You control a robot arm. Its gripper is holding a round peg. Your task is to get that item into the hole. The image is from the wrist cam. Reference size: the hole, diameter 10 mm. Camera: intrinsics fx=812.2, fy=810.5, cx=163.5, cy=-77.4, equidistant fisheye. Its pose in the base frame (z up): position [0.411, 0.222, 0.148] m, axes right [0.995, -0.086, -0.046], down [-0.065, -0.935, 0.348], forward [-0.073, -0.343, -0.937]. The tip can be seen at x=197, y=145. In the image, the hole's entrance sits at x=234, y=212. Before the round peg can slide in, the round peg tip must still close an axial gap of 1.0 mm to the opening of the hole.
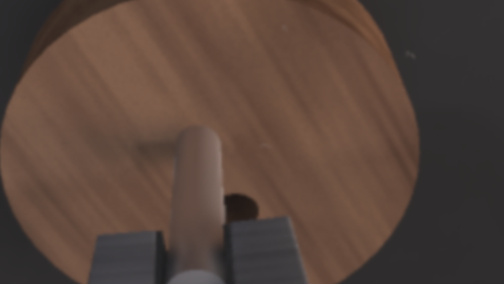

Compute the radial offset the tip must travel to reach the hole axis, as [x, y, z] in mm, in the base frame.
[6.3, -18.2, 0.0]
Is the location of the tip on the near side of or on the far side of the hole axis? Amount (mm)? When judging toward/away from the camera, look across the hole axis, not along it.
18 mm to the near side
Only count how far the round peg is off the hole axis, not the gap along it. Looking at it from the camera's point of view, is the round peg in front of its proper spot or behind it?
front
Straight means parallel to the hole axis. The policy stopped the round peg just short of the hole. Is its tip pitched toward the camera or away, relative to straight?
Its tip is pitched away from the camera.
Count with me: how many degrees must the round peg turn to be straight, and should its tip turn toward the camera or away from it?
11.8 degrees, toward the camera.
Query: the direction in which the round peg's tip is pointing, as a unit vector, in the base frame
[-0.02, -0.20, -0.98]
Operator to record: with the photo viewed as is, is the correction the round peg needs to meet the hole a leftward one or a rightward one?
Rightward
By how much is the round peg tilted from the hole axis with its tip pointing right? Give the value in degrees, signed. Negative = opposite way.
-0.7
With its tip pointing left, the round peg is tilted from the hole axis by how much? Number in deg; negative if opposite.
+0.7
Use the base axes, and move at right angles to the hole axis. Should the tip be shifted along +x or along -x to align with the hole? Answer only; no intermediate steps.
+x
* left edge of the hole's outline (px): x=210, y=212
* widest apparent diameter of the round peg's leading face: 45 px
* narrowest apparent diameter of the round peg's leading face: 40 px
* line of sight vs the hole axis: 40.8 degrees
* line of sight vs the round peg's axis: 24.3 degrees
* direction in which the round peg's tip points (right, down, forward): [0.04, -0.15, 0.99]
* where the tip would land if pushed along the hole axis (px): x=197, y=142
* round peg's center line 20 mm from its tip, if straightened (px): x=196, y=213
